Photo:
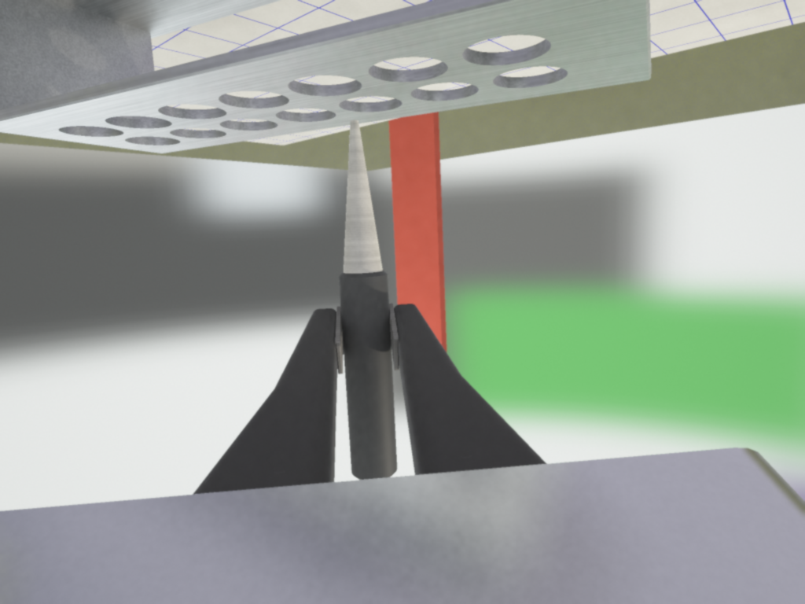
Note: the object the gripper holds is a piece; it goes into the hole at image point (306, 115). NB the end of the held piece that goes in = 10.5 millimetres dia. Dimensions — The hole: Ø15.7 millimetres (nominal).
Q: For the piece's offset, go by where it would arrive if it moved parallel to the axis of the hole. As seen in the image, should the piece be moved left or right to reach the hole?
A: Left
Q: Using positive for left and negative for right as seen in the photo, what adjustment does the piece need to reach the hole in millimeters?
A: +12.3 mm
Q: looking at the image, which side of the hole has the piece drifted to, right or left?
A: right
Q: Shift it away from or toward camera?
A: Away
